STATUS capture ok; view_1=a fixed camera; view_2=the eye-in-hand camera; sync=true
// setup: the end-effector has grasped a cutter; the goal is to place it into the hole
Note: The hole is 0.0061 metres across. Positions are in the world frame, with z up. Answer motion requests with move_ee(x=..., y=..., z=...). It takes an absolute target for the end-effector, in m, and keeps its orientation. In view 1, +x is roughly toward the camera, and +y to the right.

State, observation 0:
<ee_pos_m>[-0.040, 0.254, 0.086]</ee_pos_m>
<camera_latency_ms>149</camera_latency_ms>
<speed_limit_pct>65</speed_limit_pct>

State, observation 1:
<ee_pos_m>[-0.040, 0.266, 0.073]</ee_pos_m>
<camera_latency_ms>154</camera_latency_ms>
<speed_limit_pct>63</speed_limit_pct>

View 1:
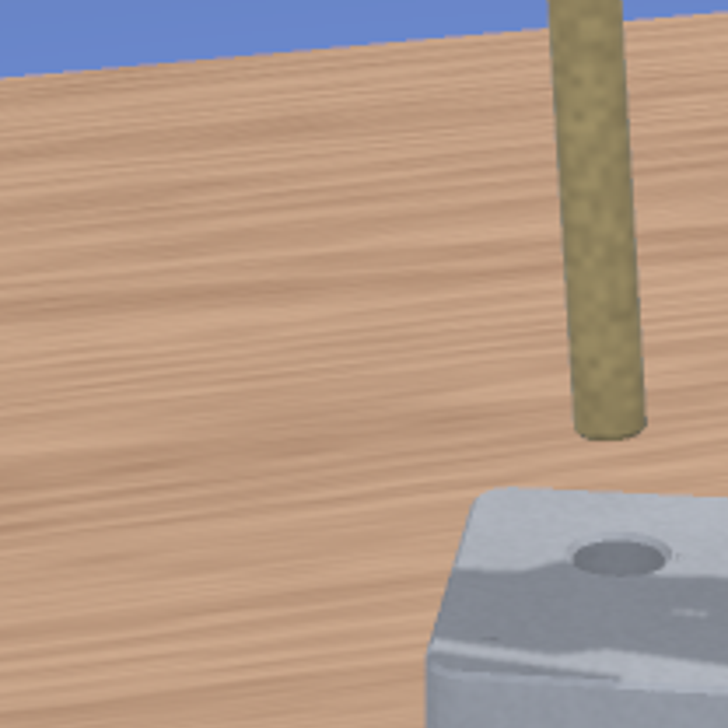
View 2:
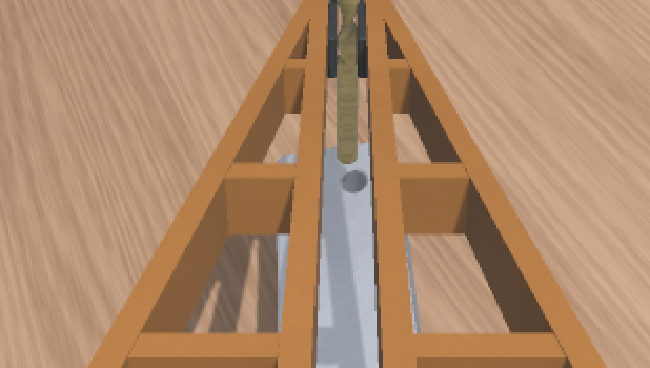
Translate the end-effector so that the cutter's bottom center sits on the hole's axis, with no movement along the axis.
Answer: move_ee(x=-0.040, y=0.267, z=0.073)
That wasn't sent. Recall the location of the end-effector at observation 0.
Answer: [-0.040, 0.254, 0.086]
